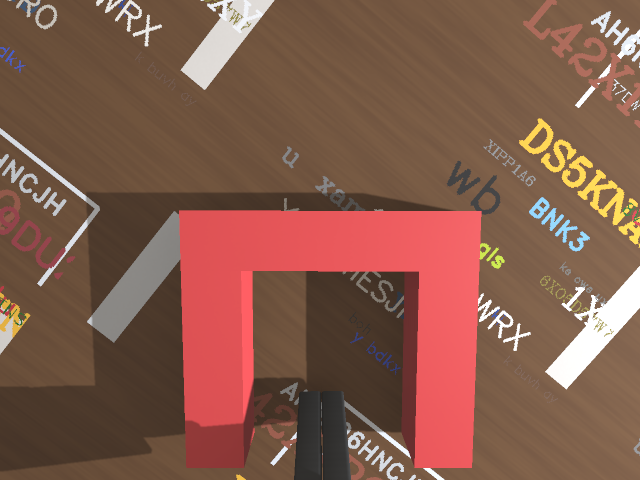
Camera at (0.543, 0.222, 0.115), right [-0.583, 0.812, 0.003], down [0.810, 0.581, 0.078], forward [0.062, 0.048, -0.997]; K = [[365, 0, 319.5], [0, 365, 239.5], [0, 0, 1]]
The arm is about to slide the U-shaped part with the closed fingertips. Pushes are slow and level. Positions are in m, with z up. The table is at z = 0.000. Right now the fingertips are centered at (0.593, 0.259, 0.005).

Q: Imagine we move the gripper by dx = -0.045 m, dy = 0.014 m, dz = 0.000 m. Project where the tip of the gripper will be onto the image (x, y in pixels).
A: (443, 318)

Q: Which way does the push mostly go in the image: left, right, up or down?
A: right

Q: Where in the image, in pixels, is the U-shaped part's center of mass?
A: (329, 309)

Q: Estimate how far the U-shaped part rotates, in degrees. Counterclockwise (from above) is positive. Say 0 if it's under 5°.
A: 17

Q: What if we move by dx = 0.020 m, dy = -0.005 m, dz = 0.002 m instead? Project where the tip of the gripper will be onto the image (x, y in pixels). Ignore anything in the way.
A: (269, 452)

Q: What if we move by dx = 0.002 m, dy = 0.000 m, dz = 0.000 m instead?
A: (317, 412)

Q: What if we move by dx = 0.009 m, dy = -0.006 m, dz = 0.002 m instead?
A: (289, 423)

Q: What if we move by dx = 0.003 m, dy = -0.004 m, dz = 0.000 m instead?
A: (306, 406)
